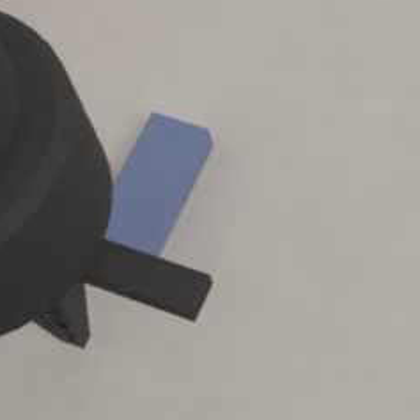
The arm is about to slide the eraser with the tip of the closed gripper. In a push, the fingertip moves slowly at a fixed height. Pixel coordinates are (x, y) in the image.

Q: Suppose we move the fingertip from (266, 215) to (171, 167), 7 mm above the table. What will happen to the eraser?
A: It slides, and turns counterclockwise by about 25° (seen from above).
